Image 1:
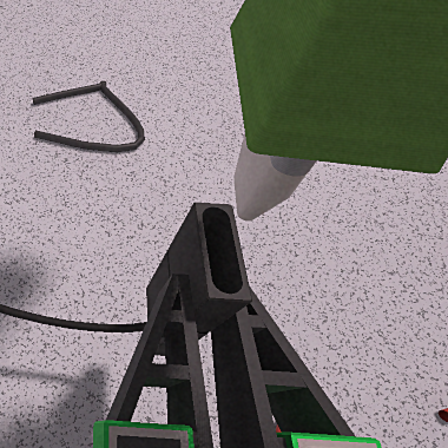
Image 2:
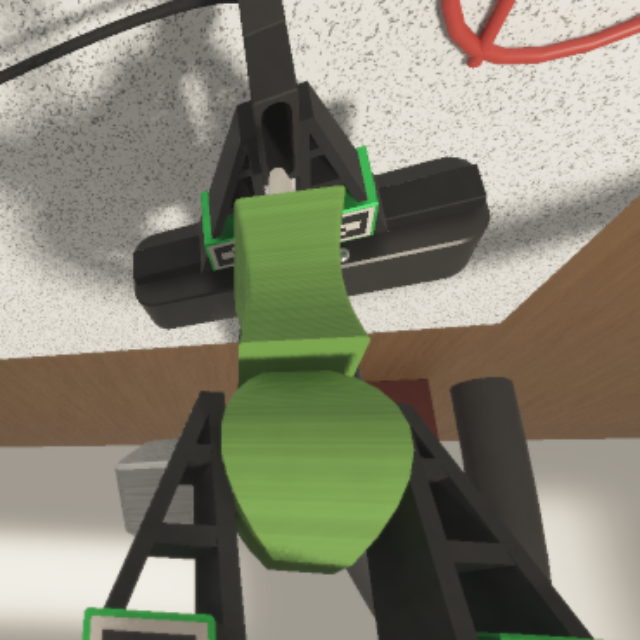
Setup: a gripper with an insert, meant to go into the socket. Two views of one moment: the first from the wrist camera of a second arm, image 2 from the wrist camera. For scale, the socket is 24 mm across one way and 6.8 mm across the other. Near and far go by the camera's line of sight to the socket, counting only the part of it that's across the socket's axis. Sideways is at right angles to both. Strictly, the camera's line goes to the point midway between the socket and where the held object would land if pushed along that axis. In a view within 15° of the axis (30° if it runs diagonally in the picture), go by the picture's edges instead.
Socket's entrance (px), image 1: (221, 247)
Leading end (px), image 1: (243, 196)
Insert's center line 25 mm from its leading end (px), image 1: (331, 43)
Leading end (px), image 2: (275, 191)
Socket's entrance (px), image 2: (278, 143)
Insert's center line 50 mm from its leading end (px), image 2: (290, 378)
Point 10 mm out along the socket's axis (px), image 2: (283, 175)
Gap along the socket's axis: 15 mm
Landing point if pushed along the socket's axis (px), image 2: (268, 142)
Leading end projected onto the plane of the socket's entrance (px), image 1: (210, 241)

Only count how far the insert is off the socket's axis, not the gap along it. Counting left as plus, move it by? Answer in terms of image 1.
-3 mm

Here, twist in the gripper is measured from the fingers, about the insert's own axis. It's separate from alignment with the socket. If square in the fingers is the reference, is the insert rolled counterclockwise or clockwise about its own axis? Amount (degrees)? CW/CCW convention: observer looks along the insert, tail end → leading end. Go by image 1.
Counterclockwise, 16°

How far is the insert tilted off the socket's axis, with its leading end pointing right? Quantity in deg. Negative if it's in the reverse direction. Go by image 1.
6

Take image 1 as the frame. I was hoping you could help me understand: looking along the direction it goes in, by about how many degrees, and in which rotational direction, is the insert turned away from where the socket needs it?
9° clockwise

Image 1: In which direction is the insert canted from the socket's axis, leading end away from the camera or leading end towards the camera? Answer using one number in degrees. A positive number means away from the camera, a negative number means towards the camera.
-4

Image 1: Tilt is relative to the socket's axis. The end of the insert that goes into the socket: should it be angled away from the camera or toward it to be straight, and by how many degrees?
Away from the camera, 4°

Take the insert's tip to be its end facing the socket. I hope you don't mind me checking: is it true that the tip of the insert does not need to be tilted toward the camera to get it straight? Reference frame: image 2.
No

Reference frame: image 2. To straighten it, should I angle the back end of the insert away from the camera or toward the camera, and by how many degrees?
Away from the camera, 7 degrees
